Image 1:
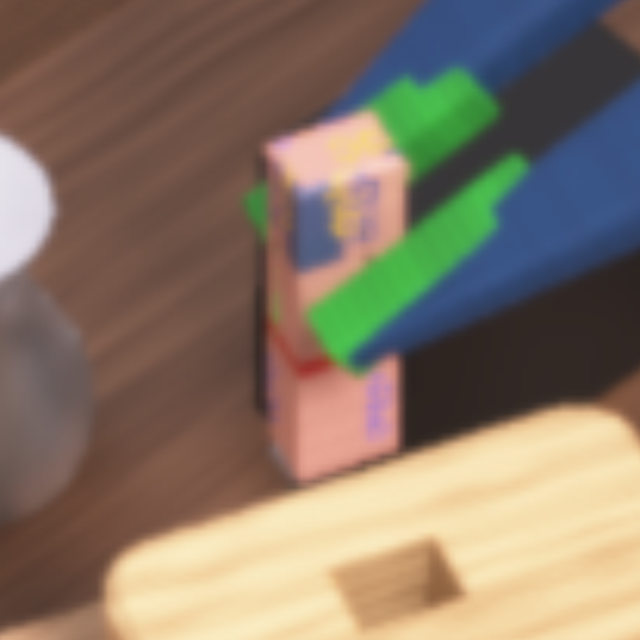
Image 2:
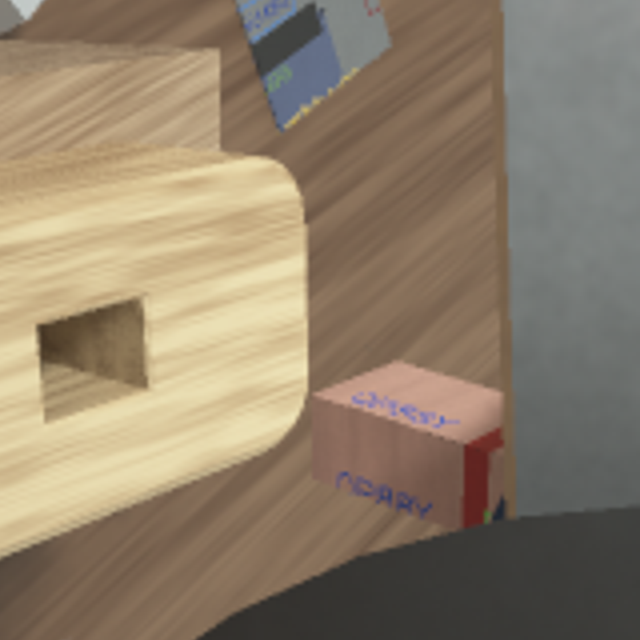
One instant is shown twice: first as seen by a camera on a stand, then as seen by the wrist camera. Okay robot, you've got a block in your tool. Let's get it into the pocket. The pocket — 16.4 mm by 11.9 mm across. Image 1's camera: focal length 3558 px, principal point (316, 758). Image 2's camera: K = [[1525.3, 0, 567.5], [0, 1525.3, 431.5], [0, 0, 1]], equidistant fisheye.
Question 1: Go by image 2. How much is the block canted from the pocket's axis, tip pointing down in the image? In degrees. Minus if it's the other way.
-3

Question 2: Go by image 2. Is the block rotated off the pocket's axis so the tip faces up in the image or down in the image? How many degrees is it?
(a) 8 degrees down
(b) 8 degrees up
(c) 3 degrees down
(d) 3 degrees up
d

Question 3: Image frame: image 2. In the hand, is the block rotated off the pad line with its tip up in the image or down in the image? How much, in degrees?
up, 5 degrees

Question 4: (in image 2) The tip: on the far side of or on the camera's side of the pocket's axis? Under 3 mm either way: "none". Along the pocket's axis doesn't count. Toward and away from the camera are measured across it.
far side
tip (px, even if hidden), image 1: (332, 444)
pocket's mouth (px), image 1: (396, 580)
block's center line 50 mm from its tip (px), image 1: (335, 174)
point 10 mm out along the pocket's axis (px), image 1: (400, 537)
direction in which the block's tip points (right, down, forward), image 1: [0.00, 0.59, 0.81]
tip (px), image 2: (349, 416)
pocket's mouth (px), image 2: (97, 359)
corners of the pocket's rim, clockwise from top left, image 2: (39, 326), (145, 296), (151, 390), (48, 425)
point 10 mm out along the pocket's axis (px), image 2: (153, 374)
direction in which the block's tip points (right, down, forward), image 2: [-0.84, -0.26, 0.49]
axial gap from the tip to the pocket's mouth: 0.0315 m
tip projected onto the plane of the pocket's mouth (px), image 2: (157, 367)
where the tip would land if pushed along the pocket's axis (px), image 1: (325, 583)

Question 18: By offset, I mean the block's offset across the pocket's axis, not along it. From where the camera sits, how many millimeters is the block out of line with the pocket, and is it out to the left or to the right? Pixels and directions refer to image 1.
10.0 mm, to the left

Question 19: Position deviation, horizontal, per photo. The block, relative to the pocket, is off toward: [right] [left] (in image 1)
Left

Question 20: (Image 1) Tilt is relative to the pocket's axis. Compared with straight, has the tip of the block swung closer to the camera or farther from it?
closer

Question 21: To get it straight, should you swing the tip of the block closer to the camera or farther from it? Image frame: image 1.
farther
